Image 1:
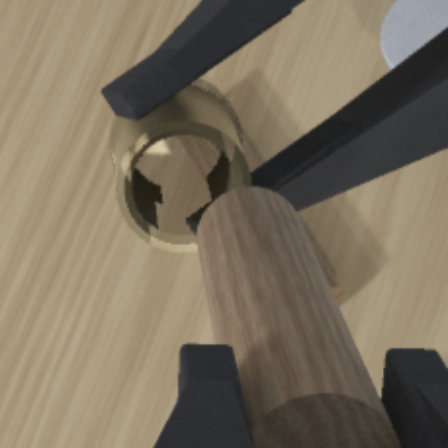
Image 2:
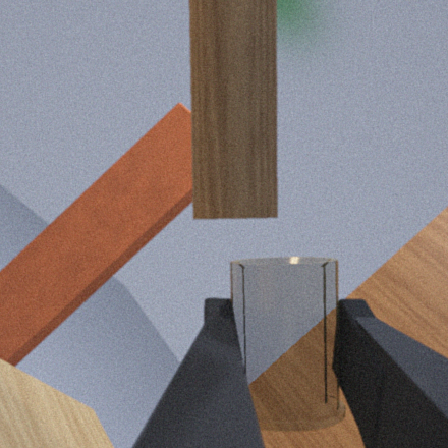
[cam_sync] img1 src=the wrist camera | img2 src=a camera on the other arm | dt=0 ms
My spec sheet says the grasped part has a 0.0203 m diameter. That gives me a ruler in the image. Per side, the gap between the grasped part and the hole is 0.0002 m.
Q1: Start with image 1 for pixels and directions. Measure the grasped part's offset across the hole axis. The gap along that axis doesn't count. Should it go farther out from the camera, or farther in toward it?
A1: Farther in toward the camera, 10 mm.
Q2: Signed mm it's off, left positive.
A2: -10 mm
